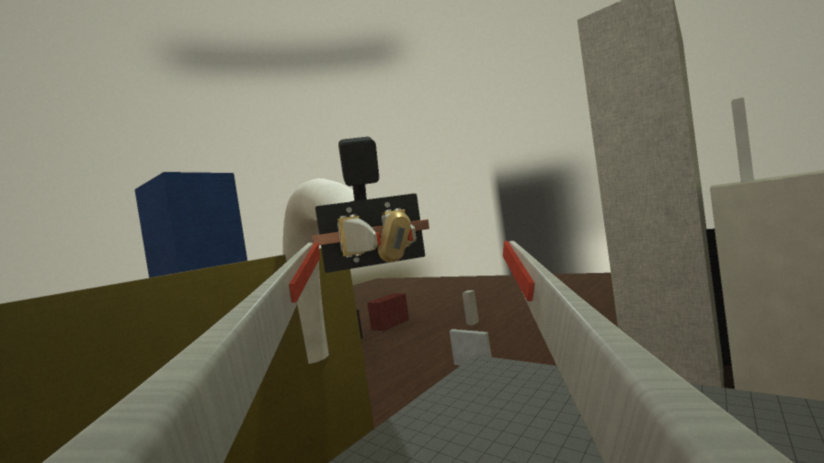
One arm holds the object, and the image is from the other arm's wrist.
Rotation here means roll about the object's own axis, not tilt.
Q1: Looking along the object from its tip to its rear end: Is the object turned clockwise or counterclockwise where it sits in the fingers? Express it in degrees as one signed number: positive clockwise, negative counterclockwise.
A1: +23
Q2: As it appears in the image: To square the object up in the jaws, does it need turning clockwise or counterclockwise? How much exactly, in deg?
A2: Counterclockwise, 23 deg
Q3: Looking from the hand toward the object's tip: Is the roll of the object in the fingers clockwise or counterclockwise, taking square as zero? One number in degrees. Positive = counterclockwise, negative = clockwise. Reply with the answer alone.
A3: +23
